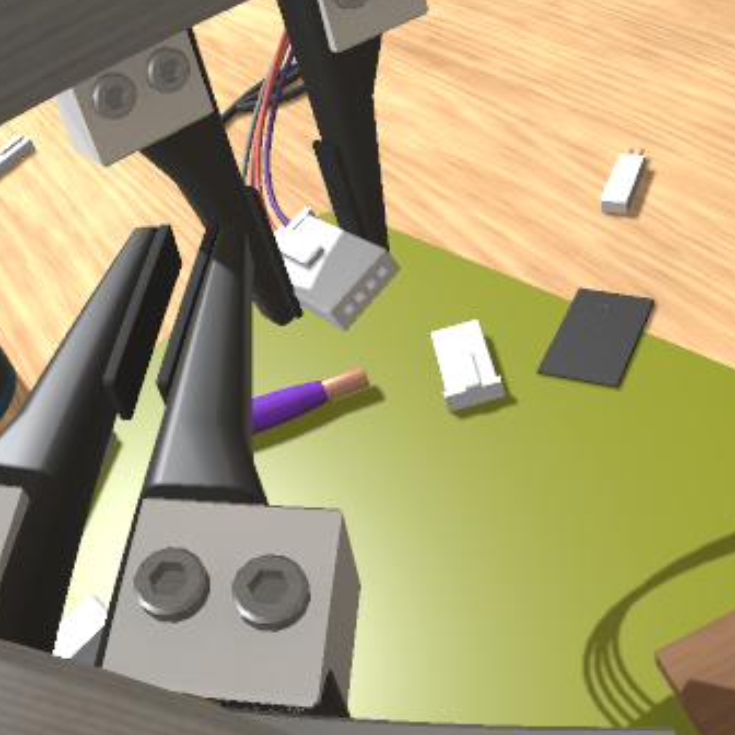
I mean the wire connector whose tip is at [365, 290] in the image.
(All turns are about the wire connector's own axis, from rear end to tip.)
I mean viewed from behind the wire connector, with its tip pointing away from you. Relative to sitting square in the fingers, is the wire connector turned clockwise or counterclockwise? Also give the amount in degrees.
clockwise, 20°
